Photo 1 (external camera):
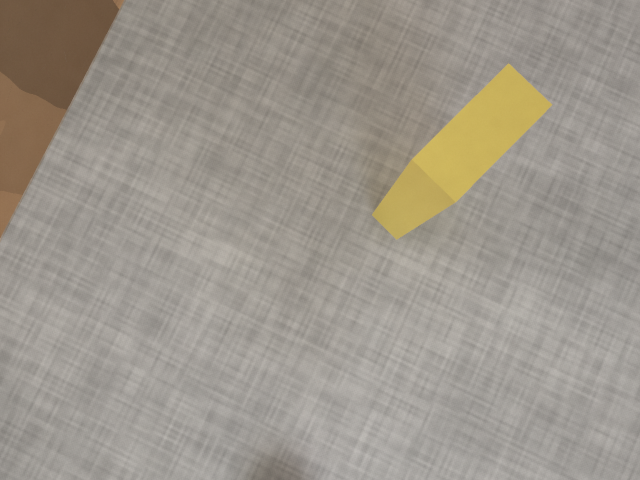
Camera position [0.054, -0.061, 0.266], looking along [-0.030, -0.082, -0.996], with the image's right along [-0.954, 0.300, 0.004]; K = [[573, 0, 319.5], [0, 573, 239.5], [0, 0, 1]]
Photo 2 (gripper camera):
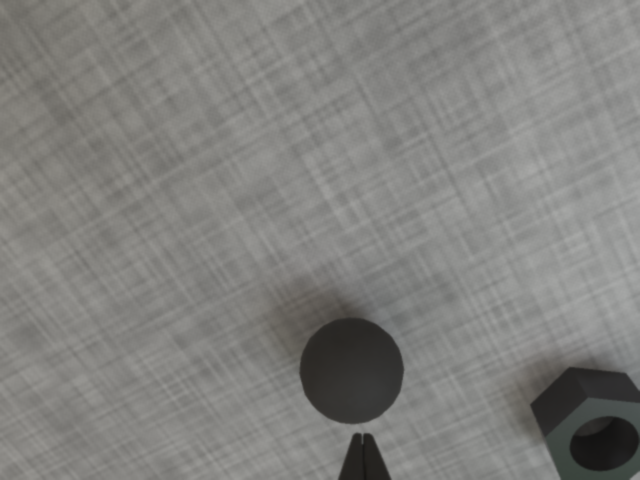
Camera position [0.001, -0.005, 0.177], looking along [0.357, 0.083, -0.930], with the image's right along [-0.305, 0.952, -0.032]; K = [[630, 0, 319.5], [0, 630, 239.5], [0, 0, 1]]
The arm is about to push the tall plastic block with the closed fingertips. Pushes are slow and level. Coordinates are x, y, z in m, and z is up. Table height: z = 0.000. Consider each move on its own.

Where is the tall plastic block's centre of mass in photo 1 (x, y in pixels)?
[437, 174]

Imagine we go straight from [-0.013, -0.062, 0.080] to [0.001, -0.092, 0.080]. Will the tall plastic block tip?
Yes.

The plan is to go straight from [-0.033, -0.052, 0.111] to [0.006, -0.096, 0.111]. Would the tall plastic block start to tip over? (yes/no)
yes
